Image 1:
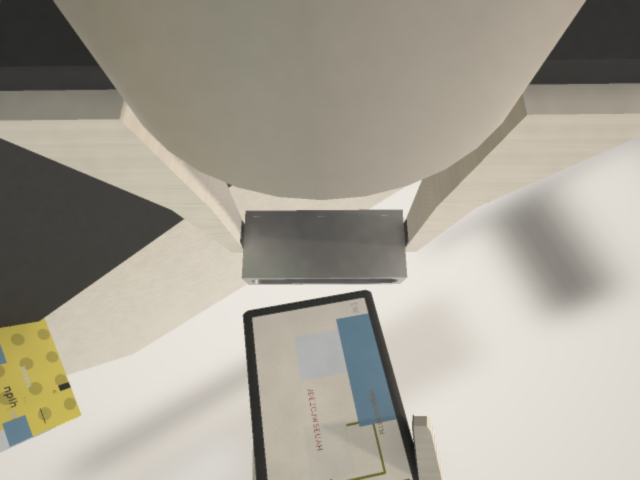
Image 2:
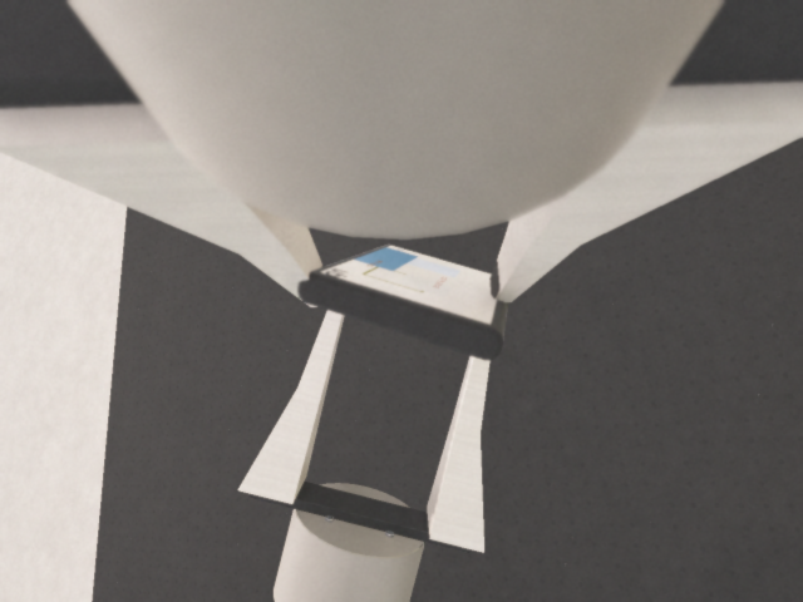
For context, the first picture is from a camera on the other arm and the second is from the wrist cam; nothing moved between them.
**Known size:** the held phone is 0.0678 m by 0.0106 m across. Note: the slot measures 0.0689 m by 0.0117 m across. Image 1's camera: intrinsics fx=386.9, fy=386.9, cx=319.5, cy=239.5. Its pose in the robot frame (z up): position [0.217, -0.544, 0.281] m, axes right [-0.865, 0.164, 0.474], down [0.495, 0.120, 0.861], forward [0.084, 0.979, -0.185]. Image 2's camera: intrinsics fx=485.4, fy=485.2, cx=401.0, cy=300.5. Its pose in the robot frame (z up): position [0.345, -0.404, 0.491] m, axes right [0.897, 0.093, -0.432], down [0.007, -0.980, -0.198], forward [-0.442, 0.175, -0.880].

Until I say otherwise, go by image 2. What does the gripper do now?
Swing the held phone's tail end 14° right and 12° up in the image, pivoting on its leading end. Move the held phone 14.0 mm left and 19.3 mm down in the image. Then slide it straight in.
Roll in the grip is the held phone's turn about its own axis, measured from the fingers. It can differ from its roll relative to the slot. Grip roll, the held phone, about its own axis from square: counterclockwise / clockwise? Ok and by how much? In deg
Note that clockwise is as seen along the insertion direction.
Clockwise, 16°
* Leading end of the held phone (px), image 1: (307, 302)
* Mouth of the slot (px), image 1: (324, 281)
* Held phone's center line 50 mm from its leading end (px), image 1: (325, 403)
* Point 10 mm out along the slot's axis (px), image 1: (324, 302)
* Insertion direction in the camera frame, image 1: [0.00, -0.96, 0.29]
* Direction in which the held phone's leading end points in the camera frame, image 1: [-0.18, -0.83, 0.53]
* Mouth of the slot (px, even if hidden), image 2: (416, 307)
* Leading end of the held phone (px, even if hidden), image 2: (444, 270)
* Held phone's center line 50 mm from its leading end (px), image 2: (425, 287)
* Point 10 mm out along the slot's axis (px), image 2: (416, 308)
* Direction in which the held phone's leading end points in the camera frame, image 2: [0.24, -0.20, 0.95]
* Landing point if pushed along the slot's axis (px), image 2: (443, 271)
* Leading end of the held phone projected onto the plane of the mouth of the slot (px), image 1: (307, 289)
